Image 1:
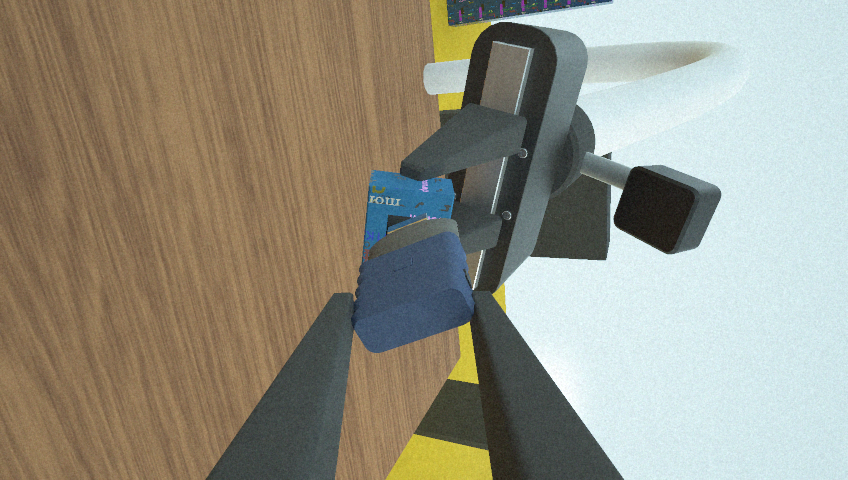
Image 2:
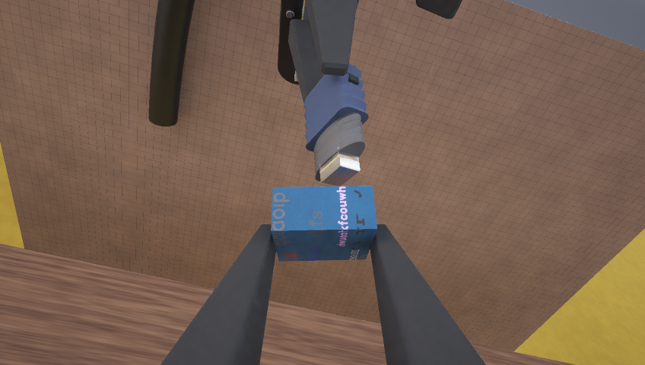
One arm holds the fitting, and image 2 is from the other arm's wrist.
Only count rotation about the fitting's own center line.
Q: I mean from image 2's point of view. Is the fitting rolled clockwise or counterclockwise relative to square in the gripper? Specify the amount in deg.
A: Clockwise, 23.1 deg

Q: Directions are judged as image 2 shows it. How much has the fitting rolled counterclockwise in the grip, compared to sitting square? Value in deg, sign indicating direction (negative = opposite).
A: -23.1
